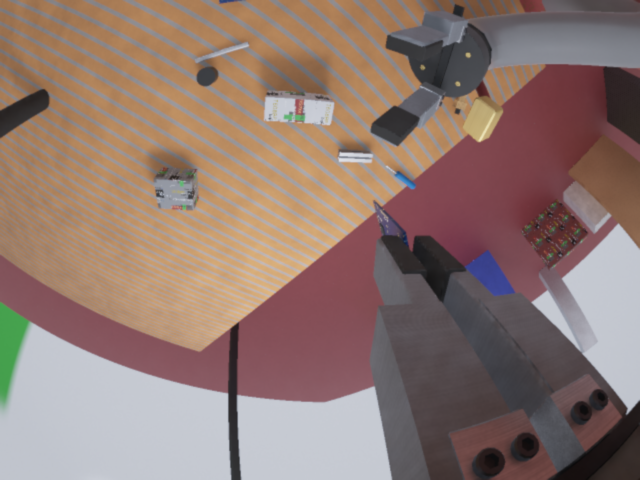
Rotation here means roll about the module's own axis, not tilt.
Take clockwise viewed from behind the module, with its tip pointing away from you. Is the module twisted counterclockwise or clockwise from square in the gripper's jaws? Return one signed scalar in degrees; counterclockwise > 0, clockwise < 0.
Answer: 18
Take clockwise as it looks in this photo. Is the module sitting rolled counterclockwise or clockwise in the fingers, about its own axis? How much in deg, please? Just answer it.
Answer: Counterclockwise, 18°
